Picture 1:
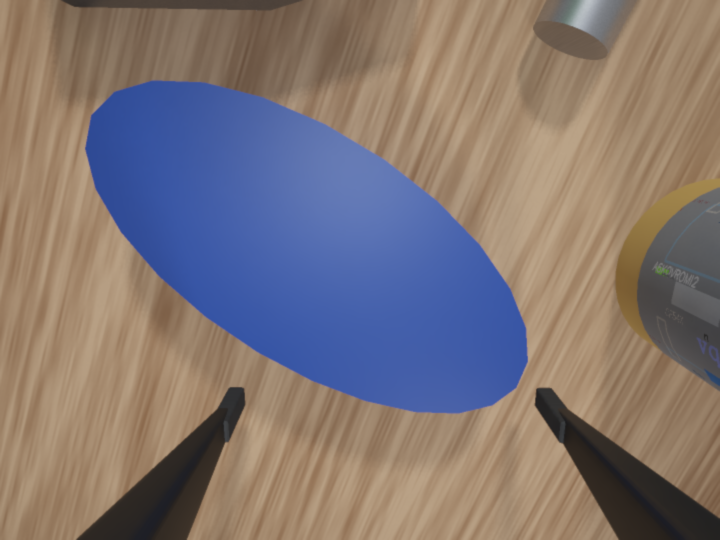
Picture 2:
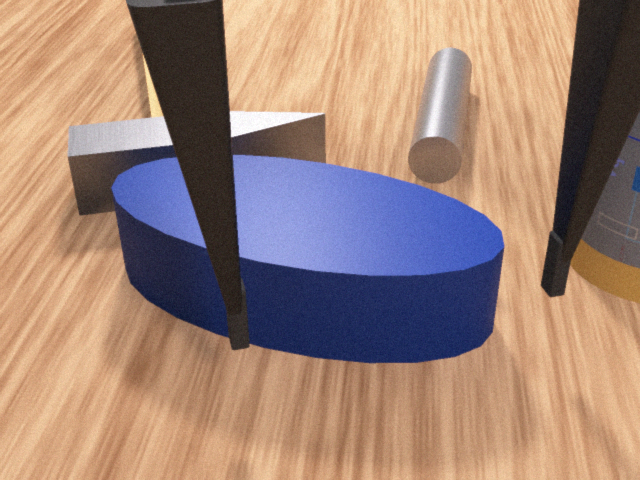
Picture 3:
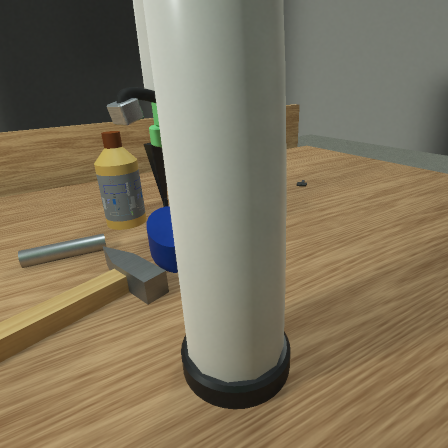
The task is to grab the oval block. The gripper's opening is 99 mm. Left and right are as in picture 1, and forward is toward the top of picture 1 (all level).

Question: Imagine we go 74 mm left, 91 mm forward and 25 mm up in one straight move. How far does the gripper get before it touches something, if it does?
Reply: About 16 mm
